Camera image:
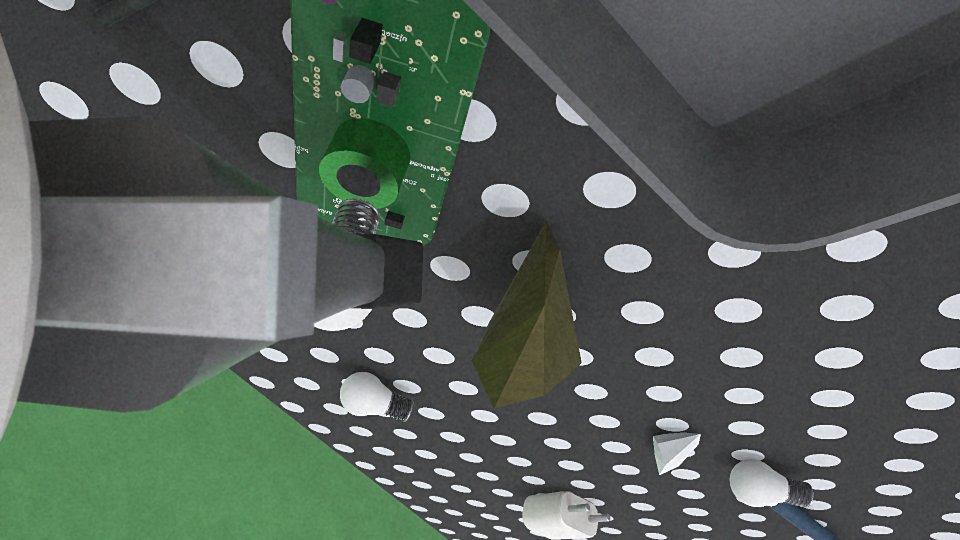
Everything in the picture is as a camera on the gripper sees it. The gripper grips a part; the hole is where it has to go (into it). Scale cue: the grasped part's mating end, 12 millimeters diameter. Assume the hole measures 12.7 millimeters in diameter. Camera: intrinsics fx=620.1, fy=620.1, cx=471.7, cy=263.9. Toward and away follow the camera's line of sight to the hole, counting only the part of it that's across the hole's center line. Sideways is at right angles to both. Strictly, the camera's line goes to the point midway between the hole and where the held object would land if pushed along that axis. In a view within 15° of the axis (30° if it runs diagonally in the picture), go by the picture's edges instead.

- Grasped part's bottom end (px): (359, 212)
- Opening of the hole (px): (358, 181)
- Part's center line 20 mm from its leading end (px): (340, 270)
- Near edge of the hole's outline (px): (364, 167)
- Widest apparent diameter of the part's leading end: 43 px
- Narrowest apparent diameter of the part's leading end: 26 px
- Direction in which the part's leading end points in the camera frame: [0.14, -0.79, 0.60]
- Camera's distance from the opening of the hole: 17.6 cm
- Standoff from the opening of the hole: 7.7 mm
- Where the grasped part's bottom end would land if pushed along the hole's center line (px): (367, 191)
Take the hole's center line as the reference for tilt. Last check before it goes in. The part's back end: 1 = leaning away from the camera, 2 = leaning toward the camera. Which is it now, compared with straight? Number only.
2
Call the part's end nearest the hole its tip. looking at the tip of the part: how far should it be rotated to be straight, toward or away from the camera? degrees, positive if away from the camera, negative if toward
-2.4°
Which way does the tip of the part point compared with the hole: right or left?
Left
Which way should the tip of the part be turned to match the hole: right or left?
Right
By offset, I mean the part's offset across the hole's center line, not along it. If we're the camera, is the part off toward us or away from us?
away from us
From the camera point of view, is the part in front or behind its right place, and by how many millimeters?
Behind, 2.6 mm
